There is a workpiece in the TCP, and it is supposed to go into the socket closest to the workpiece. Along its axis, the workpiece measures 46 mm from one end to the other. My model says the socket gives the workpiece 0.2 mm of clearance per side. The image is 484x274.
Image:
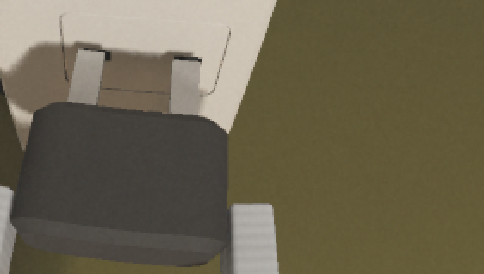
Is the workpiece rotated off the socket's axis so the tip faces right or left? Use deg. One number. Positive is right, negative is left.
1

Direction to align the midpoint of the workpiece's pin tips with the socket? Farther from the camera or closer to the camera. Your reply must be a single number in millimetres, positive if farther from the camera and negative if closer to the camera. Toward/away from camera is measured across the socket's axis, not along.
5

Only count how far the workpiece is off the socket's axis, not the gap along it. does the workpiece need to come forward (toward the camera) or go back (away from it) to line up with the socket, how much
back, 5 mm

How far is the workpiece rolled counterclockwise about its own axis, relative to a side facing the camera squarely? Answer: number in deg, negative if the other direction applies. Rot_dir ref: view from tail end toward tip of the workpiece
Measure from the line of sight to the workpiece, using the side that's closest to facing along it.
1

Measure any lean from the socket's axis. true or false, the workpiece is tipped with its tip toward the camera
true

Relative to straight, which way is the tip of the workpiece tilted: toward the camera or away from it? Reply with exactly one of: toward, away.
toward
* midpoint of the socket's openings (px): (142, 58)
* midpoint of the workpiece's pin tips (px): (138, 59)
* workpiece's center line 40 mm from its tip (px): (119, 225)
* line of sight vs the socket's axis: 55°
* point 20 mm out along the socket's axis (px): (136, 130)
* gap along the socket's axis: 3 mm
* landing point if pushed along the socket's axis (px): (139, 47)
